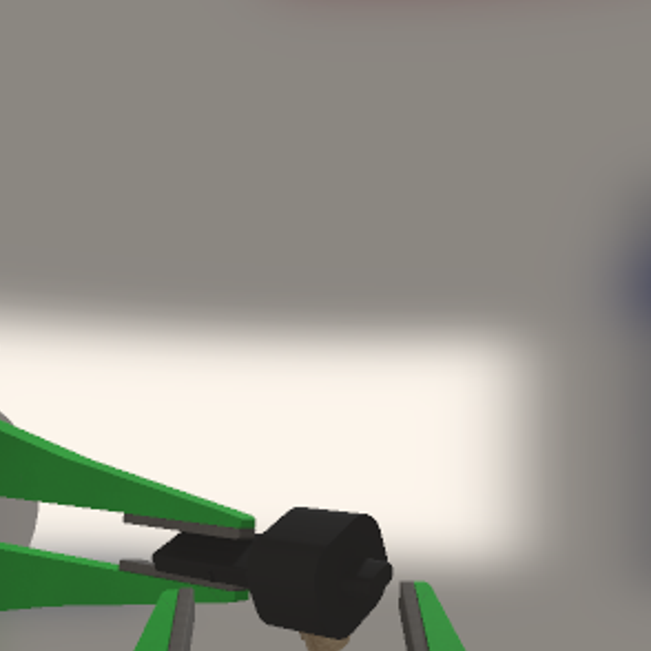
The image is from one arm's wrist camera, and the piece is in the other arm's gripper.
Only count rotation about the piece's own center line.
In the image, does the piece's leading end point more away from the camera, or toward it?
Toward

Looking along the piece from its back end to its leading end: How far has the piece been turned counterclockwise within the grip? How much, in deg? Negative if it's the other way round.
-31

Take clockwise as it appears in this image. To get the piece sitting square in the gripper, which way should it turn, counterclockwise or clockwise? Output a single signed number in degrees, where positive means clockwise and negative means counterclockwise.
31
